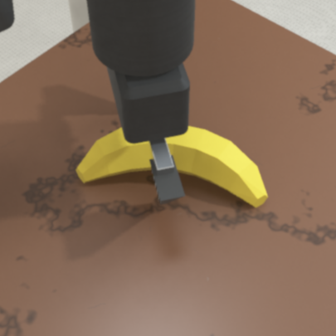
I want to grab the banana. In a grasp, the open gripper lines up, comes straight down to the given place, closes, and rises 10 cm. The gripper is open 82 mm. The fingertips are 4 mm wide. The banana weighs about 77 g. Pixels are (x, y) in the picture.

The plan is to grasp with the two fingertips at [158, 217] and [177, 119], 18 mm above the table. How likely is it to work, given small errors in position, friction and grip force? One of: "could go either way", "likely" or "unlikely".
could go either way
